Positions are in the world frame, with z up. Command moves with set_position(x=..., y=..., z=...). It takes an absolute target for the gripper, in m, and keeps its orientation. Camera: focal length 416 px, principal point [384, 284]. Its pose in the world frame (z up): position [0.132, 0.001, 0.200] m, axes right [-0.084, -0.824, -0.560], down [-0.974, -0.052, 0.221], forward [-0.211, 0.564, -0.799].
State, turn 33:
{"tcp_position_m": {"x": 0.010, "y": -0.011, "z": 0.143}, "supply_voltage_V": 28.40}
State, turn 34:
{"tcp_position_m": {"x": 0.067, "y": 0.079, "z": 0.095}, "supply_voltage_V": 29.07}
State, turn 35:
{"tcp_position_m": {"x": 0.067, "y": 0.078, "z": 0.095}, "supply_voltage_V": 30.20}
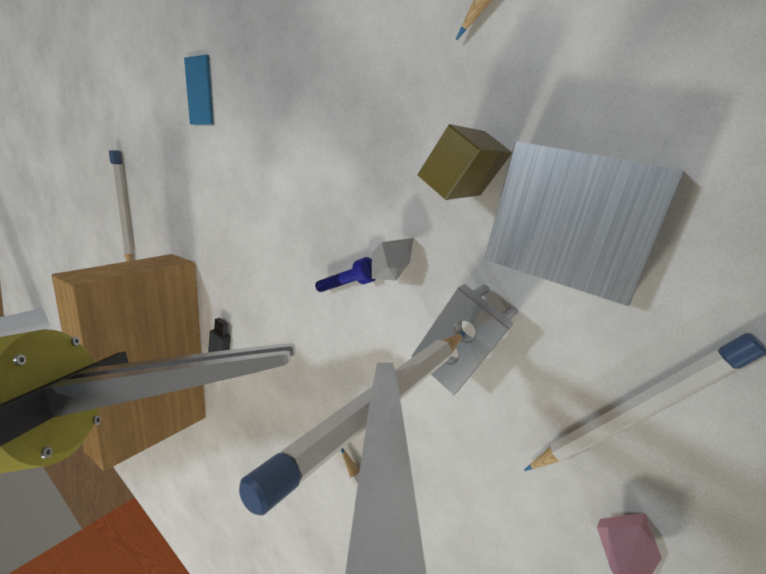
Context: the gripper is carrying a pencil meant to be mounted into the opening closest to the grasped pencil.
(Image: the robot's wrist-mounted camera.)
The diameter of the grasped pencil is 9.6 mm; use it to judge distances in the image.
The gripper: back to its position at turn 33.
set_position(x=0.010, y=-0.011, z=0.143)
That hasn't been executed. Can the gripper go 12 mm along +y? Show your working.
Now at {"x": 0.067, "y": 0.078, "z": 0.095}
Move by {"x": 0.000, "y": 0.012, "z": 0.000}
x: 0.067 + 0.000 = 0.067
y: 0.078 + 0.012 = 0.090
z: 0.095 + 0.000 = 0.095
Answer: set_position(x=0.067, y=0.090, z=0.095)
